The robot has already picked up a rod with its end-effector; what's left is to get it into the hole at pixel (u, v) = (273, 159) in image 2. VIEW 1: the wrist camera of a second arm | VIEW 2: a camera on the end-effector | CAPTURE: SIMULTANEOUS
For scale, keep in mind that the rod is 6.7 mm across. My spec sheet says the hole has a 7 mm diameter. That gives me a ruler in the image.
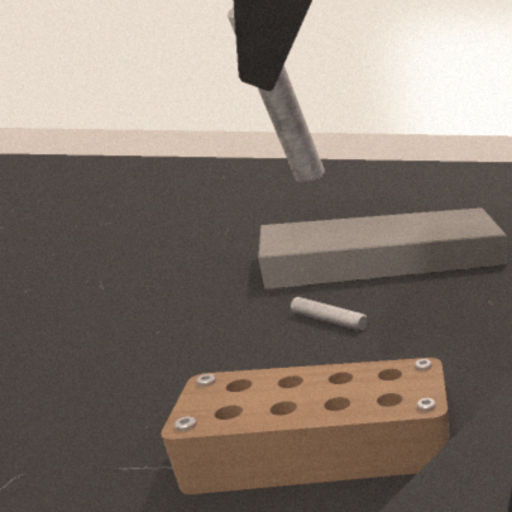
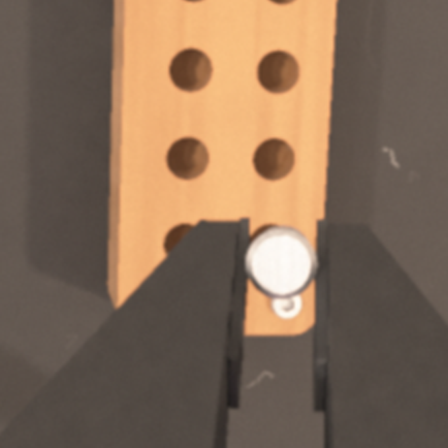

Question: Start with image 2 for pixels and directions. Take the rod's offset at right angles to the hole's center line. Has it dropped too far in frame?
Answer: Yes
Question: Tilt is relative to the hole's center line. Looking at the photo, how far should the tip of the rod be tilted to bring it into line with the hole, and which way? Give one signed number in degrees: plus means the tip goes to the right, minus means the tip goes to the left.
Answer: -12°
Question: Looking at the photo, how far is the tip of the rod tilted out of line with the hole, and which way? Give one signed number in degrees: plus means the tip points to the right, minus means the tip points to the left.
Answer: 12°
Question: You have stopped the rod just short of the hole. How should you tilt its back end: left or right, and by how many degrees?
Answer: Right, 12°
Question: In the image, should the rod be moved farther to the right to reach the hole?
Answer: Yes
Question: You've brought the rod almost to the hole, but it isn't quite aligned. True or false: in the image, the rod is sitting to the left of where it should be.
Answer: True
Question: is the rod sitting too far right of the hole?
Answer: no
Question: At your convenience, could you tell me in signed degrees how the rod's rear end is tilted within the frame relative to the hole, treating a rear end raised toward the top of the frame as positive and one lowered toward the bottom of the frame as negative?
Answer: +11°
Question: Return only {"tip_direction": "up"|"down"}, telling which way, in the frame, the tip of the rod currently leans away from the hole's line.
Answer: {"tip_direction": "down"}
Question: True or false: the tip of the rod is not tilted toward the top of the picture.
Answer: True
